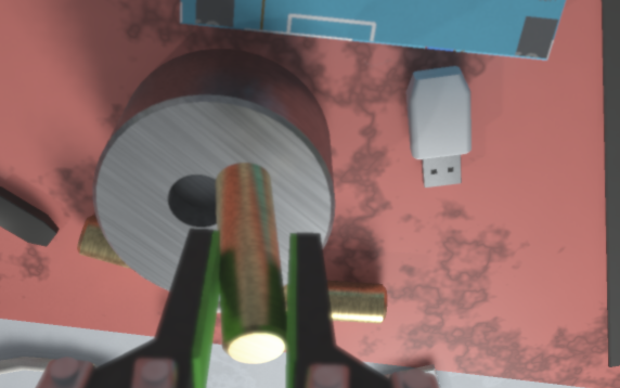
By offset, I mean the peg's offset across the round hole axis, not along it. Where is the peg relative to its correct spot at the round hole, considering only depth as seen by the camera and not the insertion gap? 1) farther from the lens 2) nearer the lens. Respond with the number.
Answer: 2
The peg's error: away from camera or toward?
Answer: Toward the camera.
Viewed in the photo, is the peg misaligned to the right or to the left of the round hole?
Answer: Right
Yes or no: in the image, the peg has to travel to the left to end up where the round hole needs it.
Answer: Yes
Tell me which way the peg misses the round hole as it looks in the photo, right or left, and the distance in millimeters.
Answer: Right, 10.3 millimeters
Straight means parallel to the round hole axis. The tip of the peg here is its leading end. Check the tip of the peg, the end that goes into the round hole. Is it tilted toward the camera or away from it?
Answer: Toward the camera
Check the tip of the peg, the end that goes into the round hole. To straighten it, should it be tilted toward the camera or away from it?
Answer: Away from it
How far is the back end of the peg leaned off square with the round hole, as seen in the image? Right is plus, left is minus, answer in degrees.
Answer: 9.9°
